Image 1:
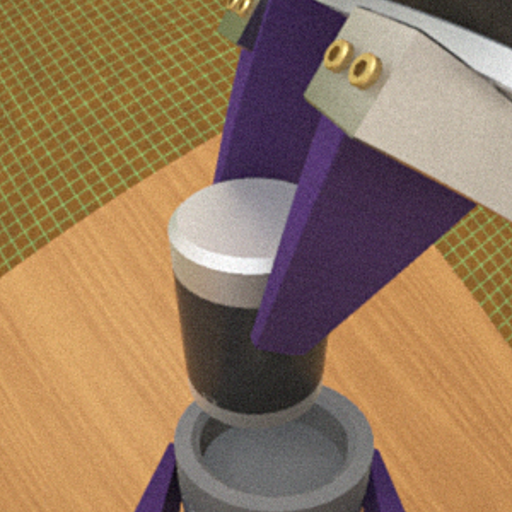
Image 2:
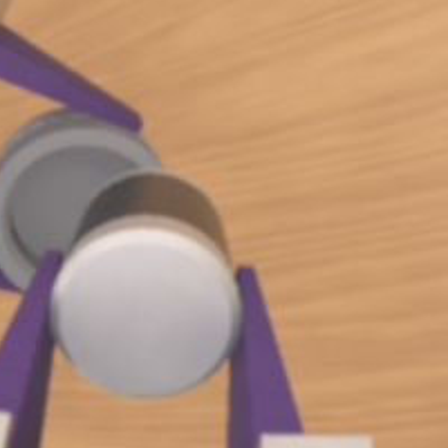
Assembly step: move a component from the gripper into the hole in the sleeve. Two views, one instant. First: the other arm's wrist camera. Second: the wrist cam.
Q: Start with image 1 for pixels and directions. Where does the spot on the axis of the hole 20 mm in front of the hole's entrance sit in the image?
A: (276, 370)
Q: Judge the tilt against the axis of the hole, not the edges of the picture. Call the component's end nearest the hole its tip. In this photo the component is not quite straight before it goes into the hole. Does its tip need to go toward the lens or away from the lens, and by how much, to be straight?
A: Toward the lens, 11.9°
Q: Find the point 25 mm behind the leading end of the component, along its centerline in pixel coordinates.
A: (254, 309)
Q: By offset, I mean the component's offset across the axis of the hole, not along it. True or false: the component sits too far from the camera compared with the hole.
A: True
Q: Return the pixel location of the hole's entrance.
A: (274, 434)
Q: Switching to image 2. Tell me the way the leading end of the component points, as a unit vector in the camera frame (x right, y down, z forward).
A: [0.04, -0.13, 0.99]
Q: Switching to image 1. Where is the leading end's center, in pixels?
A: (255, 379)
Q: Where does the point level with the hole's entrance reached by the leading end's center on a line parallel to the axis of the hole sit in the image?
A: (255, 393)
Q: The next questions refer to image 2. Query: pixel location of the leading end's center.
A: (152, 234)
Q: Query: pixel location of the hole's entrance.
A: (82, 222)
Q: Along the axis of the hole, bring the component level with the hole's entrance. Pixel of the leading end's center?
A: (149, 226)
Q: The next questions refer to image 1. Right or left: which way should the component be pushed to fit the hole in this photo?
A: It should be pushed to the right.
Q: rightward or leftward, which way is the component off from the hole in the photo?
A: leftward
